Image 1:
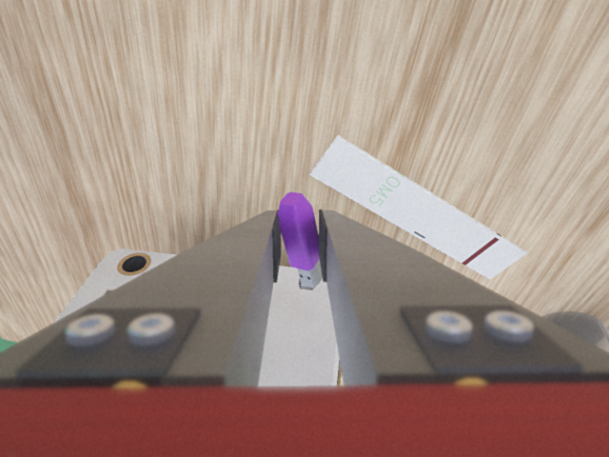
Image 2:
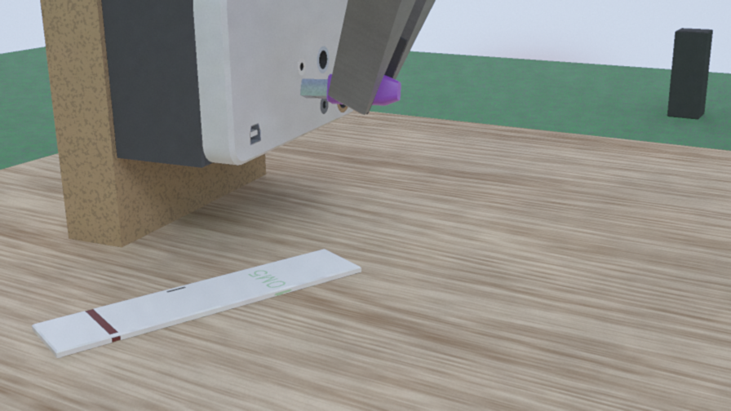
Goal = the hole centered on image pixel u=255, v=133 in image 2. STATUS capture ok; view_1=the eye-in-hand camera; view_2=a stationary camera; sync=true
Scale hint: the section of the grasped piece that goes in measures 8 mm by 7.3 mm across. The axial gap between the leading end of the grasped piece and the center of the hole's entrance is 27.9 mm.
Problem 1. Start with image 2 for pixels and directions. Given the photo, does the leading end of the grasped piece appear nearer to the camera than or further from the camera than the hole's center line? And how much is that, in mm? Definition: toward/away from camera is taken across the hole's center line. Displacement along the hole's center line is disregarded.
10.2 mm nearer
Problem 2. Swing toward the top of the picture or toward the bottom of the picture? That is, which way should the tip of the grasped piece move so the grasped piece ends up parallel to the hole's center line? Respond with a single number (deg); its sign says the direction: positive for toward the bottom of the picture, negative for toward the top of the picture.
-2.6
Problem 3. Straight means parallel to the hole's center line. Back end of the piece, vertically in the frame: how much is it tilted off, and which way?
2.6°, up
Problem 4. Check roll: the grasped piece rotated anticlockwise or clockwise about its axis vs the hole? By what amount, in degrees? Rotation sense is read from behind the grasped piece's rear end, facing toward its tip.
19.4° clockwise
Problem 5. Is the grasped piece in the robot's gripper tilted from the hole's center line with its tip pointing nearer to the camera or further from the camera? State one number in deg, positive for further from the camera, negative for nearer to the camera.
-10.2
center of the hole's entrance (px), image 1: (307, 283)
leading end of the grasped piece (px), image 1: (311, 280)
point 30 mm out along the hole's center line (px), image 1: (307, 239)
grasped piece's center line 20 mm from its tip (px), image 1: (302, 244)
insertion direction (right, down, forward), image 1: [0.00, 0.78, 0.63]
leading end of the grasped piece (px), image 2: (303, 88)
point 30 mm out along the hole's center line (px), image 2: (314, 139)
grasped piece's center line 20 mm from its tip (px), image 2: (348, 89)
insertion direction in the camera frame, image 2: [-0.91, -0.11, 0.39]
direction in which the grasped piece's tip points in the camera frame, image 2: [-0.97, -0.06, 0.23]
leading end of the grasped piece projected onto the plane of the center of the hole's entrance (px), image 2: (246, 84)
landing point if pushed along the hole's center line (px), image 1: (310, 322)
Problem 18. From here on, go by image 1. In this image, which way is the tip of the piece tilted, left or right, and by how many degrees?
Right, 10.5 degrees
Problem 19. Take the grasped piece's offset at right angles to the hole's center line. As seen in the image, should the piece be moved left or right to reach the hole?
Left
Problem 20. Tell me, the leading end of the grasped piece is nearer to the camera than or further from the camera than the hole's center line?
nearer
